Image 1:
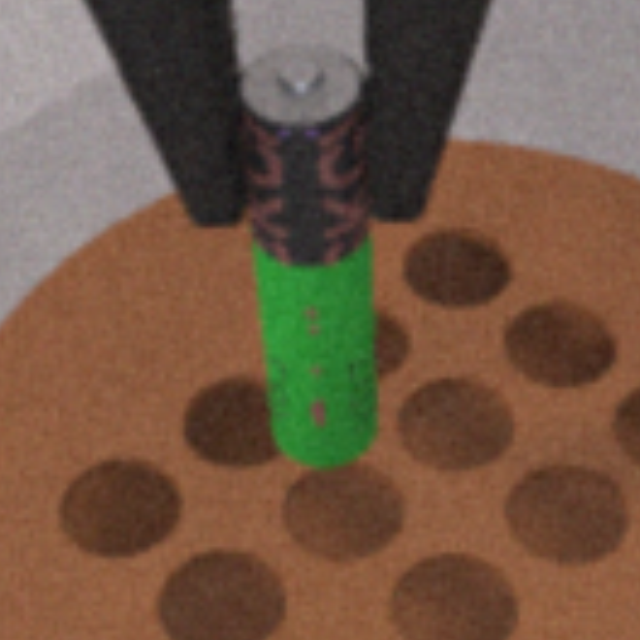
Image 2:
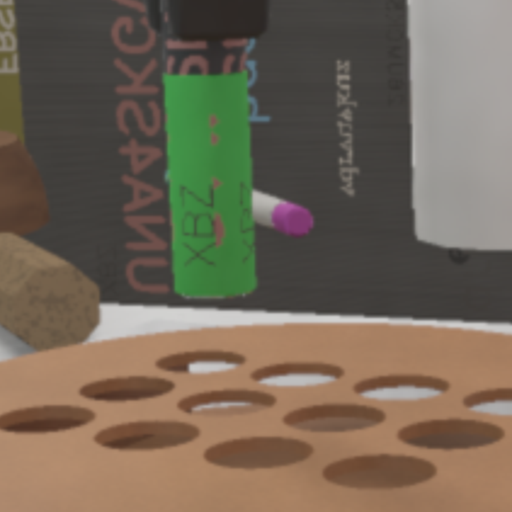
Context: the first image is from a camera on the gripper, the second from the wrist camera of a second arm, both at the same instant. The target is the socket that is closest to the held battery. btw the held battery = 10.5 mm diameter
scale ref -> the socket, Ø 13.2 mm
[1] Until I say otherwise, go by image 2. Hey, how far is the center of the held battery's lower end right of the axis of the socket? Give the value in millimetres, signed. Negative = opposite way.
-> -0.8

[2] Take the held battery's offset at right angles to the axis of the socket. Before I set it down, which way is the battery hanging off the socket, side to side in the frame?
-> Left

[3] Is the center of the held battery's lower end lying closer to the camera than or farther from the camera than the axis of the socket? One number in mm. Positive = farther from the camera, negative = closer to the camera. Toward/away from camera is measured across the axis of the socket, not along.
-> +1.1

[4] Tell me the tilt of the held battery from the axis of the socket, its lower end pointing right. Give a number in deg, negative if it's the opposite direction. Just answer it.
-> 0
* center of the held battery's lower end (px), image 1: (325, 427)
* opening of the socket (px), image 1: (343, 510)
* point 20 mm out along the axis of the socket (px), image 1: (335, 389)
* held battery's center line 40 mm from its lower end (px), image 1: (303, 122)
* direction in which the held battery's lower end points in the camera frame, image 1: [0.02, 0.63, 0.78]
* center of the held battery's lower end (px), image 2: (215, 291)
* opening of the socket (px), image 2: (226, 402)
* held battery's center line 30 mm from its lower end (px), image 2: (204, 58)
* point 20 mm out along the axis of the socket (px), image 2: (219, 252)
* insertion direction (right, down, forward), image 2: [0.03, 0.97, 0.23]
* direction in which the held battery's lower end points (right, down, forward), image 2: [0.03, 0.97, 0.23]
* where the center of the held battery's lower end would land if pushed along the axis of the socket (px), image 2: (221, 400)
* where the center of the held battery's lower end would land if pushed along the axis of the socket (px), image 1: (332, 514)
